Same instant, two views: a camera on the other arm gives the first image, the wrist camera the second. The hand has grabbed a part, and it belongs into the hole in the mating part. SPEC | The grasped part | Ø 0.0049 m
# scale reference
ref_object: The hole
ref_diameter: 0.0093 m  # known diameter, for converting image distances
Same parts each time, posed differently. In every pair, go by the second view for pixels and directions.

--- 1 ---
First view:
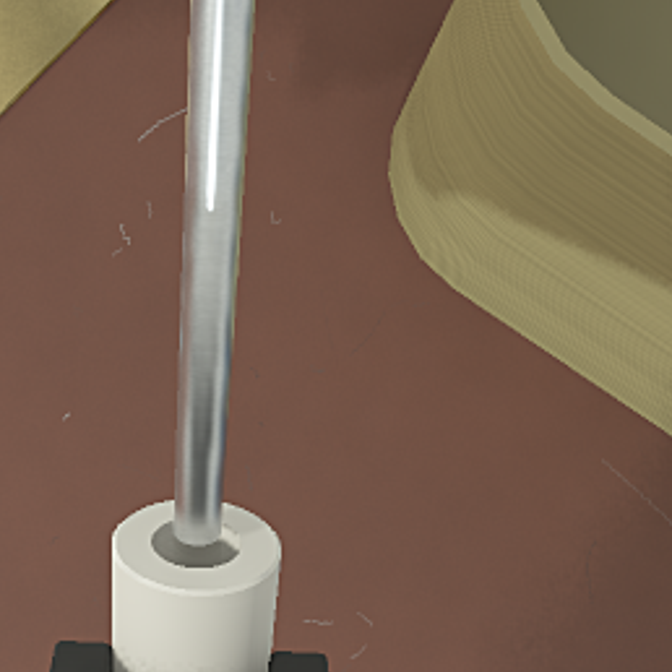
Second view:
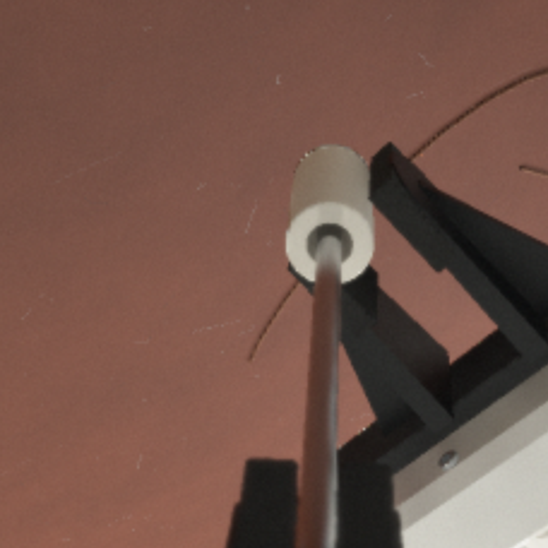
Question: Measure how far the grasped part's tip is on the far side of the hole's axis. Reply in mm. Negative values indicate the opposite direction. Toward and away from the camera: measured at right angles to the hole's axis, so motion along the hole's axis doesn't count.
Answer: 0.0
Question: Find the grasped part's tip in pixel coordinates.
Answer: (329, 247)
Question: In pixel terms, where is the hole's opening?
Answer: (329, 245)
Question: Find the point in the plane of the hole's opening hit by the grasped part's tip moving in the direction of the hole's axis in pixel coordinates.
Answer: (329, 245)
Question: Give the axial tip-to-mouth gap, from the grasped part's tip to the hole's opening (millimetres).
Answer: 1.2 mm

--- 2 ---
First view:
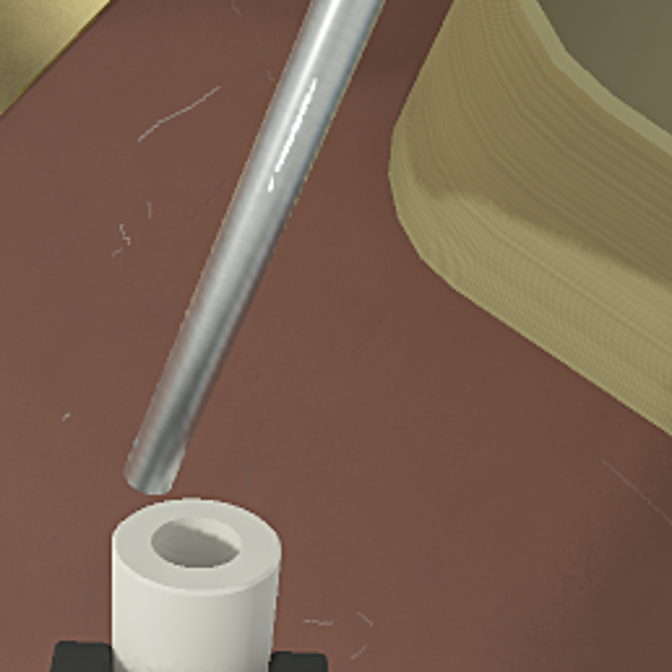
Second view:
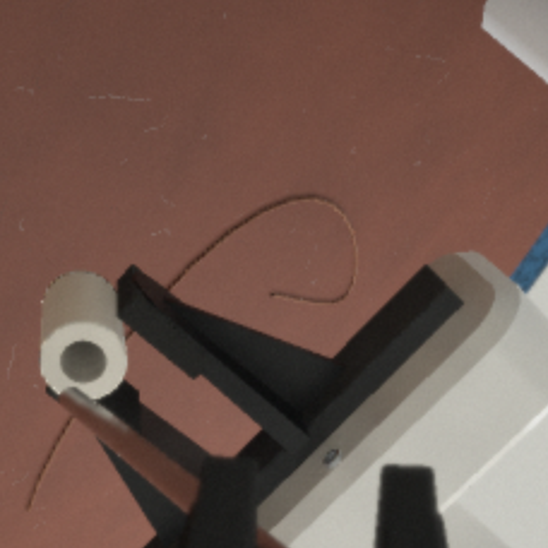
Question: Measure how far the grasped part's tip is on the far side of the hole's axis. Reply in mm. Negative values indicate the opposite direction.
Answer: 4.6
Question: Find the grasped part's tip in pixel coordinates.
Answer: (71, 398)
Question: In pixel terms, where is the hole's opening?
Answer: (83, 362)
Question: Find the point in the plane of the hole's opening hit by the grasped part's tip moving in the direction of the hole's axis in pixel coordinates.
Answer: (71, 382)
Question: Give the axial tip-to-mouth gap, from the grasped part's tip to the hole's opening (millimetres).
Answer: 7.9 mm
